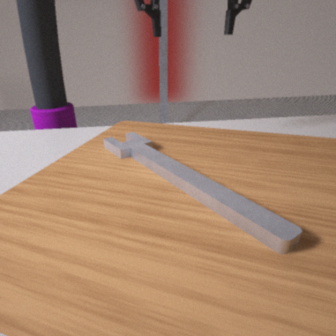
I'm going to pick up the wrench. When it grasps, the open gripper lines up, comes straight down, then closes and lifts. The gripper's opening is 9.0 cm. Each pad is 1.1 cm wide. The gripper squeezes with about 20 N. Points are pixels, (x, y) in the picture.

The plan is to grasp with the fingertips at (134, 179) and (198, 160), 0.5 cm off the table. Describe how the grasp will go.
It's held firmly, and lifts cleanly.
